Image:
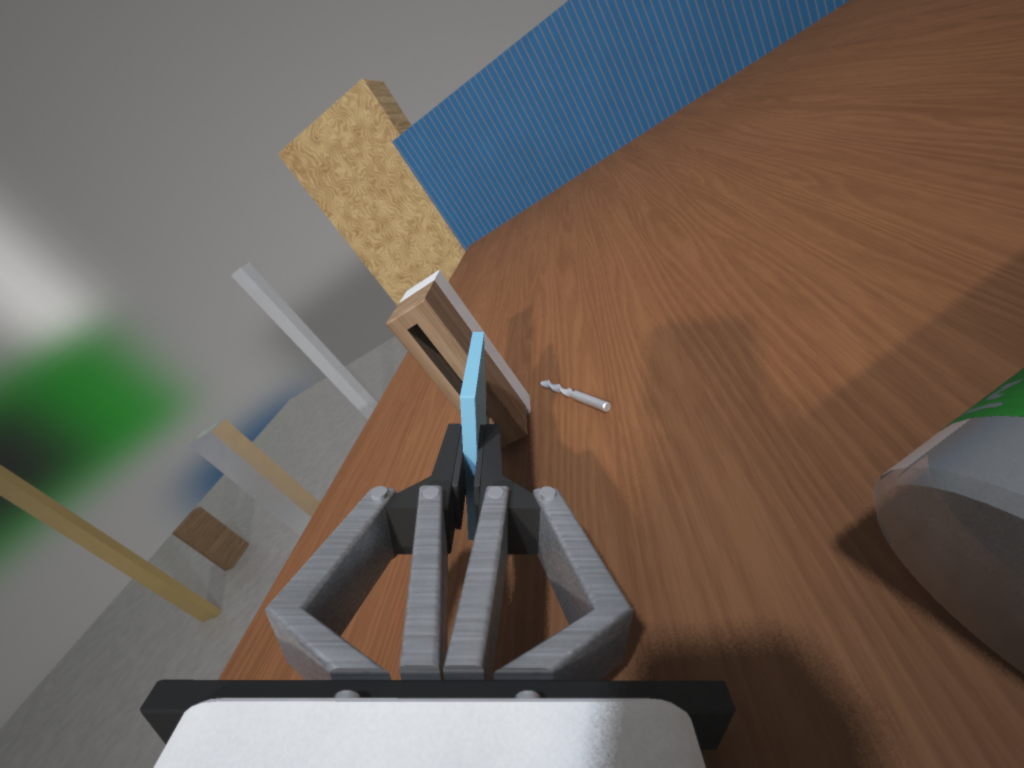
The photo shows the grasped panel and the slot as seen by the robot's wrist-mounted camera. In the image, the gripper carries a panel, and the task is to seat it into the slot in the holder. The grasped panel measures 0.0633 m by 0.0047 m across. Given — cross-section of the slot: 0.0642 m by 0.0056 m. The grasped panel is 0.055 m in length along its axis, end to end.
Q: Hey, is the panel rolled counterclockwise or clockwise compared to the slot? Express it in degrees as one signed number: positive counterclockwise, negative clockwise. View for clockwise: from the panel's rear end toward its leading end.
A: -33
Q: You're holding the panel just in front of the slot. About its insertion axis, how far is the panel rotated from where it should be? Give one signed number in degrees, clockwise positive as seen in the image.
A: +33°
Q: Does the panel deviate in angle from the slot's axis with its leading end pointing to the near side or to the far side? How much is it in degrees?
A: far side, 1°
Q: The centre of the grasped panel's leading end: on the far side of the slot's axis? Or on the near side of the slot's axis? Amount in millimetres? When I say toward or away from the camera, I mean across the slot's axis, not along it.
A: far side, 1.9 mm
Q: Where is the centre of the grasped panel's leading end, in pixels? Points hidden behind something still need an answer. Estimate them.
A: (480, 396)
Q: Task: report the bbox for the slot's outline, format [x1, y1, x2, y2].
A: [406, 323, 498, 431]
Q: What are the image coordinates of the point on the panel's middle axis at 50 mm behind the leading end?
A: (472, 466)
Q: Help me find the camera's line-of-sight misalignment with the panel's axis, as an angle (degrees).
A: 30°
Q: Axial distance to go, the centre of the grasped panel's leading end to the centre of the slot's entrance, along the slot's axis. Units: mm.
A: 6.7 mm
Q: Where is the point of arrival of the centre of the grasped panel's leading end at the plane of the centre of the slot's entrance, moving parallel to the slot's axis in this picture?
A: (481, 389)
